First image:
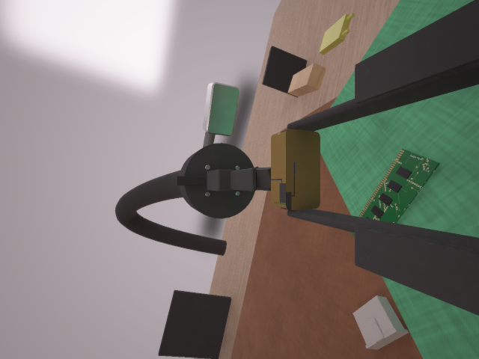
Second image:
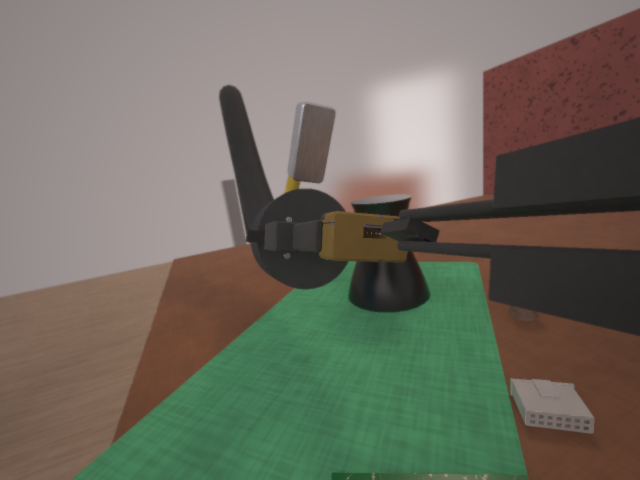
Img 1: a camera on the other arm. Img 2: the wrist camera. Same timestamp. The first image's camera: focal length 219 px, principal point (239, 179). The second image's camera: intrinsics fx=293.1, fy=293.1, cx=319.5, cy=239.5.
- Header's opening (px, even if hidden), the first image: (282, 173)
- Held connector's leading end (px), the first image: (273, 177)
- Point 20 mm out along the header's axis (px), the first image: (266, 174)
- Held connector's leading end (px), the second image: (393, 233)
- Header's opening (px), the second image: (375, 233)
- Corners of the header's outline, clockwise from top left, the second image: (363, 227), (387, 228), (386, 239), (363, 237)
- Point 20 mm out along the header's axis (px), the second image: (399, 232)
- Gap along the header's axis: 11 mm
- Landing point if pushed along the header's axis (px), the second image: (379, 233)
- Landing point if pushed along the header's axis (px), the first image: (283, 177)

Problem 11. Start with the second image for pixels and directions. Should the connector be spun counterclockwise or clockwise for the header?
Counterclockwise

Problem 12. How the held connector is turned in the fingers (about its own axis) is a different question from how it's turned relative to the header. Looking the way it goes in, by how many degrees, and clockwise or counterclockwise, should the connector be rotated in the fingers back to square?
It should be rotated 20° counterclockwise back to square.

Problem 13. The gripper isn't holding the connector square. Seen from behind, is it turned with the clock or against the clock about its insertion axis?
It's turned with the clock.

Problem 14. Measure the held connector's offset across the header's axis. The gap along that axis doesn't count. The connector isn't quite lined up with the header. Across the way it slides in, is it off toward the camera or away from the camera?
away

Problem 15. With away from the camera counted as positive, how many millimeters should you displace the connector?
-3 mm

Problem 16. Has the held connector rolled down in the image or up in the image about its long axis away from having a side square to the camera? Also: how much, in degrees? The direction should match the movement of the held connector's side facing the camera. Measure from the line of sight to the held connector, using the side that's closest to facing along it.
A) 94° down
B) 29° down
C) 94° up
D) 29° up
D

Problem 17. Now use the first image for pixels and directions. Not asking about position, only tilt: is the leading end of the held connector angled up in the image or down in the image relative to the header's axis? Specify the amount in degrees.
Down, 2°

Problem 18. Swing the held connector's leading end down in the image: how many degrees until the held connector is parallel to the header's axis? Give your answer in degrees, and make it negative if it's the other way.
-2
